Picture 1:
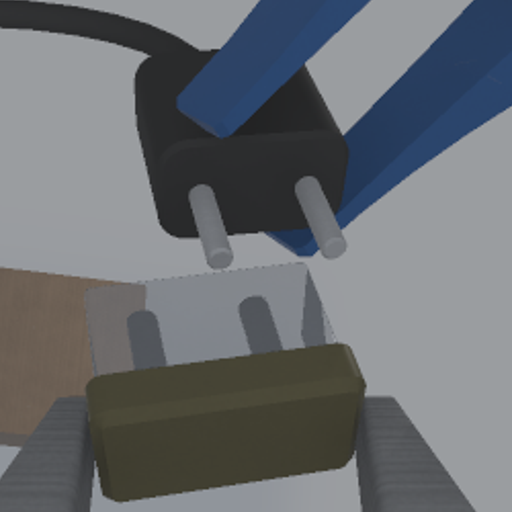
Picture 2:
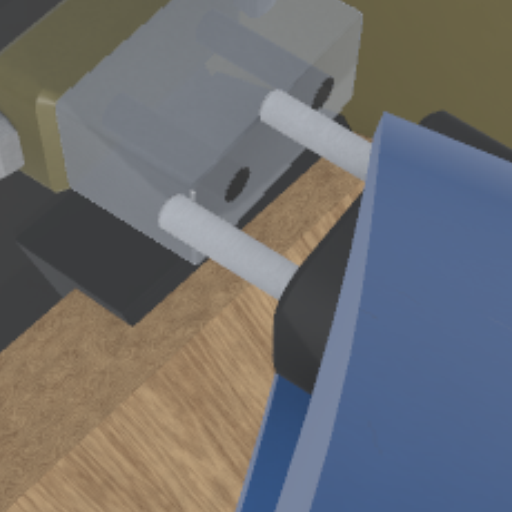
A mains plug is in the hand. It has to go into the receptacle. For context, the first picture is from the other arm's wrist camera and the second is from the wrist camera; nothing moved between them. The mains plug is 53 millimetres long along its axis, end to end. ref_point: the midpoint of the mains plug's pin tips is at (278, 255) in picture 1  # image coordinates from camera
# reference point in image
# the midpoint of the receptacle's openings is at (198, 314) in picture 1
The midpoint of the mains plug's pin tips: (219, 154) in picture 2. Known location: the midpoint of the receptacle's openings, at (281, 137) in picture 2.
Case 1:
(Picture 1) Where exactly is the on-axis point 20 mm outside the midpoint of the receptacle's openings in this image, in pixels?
(180, 243)

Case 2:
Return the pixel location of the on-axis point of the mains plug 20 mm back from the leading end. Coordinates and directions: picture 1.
(252, 186)

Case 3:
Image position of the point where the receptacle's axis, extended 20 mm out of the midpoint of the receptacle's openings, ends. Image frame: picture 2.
(411, 215)

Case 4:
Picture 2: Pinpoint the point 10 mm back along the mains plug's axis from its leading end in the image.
(290, 197)

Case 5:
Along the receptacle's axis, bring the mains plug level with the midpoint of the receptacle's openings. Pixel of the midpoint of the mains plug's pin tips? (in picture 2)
(218, 153)

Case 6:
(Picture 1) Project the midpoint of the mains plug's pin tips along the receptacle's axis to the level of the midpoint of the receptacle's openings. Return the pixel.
(278, 255)

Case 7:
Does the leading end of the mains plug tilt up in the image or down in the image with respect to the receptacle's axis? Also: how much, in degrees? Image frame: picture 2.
0°

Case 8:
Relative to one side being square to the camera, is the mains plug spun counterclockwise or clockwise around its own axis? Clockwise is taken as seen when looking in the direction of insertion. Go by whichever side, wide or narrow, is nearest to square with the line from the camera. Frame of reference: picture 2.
Clockwise

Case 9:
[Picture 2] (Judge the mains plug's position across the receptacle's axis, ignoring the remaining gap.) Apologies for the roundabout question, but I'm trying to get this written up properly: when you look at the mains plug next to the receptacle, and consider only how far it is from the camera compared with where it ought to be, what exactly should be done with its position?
Move it farther from the camera

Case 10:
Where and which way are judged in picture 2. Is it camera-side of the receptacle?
Yes.

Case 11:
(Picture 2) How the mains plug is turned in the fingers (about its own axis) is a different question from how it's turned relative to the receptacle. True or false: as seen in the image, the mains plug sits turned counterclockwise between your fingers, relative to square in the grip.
True

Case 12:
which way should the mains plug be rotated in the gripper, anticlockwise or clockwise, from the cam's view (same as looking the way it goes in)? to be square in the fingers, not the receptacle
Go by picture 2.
clockwise

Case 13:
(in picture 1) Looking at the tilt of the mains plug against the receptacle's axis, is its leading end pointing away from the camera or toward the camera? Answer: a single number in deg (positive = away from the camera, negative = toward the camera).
0
